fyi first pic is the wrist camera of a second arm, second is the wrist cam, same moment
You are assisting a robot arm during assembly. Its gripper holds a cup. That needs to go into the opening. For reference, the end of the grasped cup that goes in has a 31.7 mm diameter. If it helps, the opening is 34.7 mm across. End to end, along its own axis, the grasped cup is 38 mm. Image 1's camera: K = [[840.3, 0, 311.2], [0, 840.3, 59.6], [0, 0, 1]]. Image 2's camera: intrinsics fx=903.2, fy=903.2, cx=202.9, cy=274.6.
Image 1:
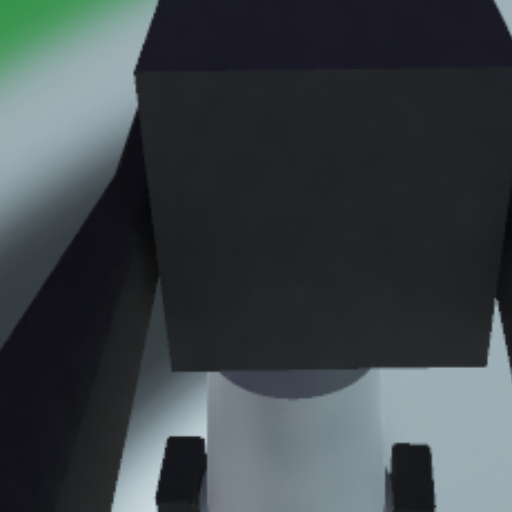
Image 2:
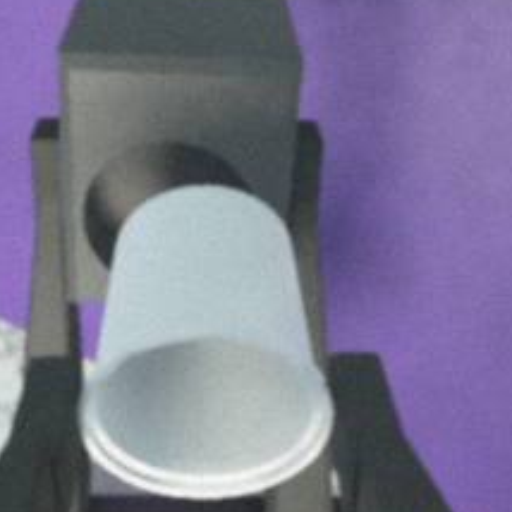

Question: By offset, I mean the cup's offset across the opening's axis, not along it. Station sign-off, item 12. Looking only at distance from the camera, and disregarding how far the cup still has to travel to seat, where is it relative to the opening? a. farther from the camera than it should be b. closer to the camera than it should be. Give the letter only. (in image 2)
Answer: b
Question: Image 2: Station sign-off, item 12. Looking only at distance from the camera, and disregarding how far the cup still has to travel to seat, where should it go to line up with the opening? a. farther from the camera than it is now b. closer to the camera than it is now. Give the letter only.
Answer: a
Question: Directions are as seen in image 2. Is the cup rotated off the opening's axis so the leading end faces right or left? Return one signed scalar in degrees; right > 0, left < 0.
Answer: 0
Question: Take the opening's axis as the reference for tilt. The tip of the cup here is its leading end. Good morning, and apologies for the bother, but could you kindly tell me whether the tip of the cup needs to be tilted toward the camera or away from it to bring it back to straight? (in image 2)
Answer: Away
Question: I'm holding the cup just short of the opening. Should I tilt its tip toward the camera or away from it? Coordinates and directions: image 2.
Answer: Away from the camera.
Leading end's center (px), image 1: (294, 336)
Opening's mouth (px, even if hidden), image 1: (332, 272)
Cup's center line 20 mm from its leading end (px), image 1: (295, 423)
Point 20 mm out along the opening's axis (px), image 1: (332, 356)
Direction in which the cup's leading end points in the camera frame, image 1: [0.00, -0.94, -0.34]
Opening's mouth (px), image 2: (168, 220)
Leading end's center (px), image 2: (203, 256)
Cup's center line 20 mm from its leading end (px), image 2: (204, 335)
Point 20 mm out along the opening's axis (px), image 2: (166, 274)
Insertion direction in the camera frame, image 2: [-0.01, -0.54, 0.84]
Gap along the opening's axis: 18.3 mm
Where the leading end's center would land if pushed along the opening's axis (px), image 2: (203, 208)
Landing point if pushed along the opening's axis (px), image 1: (292, 260)
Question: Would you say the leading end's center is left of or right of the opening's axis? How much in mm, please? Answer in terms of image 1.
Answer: Left, 6.8 mm
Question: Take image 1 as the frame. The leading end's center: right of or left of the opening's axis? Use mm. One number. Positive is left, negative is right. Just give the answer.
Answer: 6.8
